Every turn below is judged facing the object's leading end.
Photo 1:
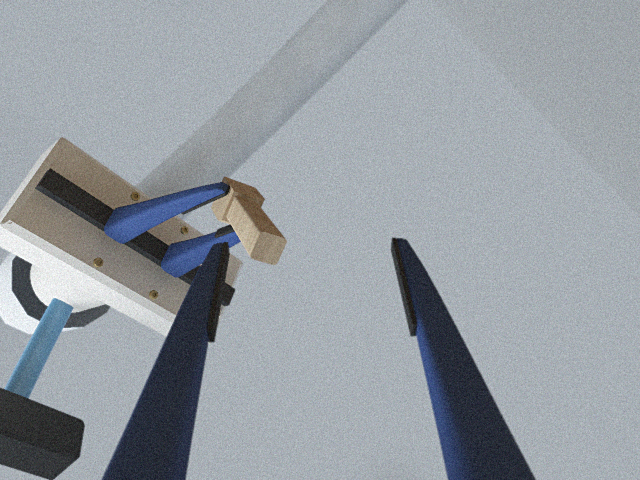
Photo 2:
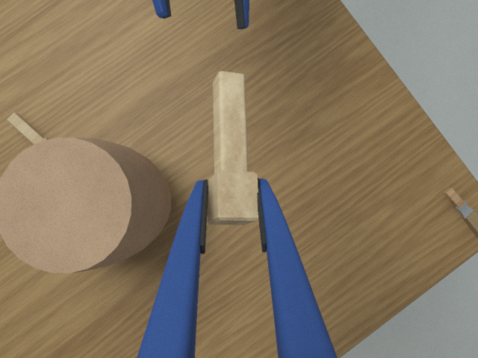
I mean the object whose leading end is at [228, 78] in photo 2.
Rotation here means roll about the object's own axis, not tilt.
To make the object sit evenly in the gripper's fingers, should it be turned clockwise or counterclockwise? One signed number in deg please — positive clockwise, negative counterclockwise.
18
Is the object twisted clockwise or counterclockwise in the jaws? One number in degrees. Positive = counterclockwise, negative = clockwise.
18
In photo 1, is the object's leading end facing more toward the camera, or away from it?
toward
